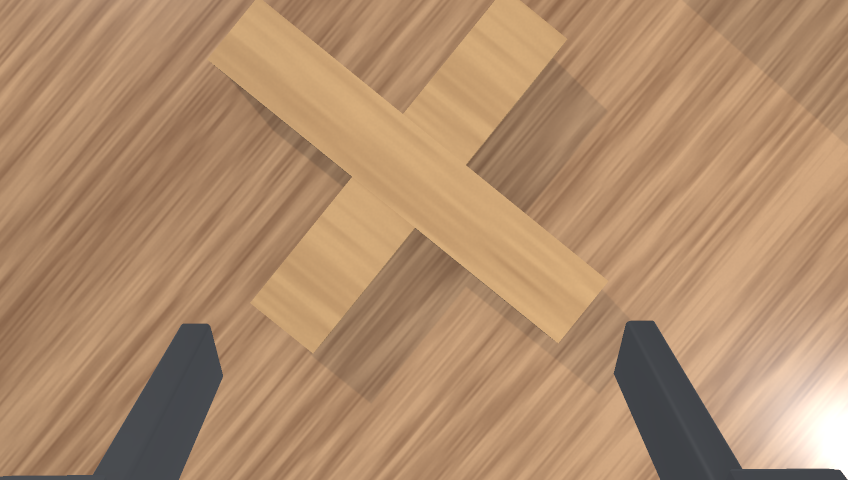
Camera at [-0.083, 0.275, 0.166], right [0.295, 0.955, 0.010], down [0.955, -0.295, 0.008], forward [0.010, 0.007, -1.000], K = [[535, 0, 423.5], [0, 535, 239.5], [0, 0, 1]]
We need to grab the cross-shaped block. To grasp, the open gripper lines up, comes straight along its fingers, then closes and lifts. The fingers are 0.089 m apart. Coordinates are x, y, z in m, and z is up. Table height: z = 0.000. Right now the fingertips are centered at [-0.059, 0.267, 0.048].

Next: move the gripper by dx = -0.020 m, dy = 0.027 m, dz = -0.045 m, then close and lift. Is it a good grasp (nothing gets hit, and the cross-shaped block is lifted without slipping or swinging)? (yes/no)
no
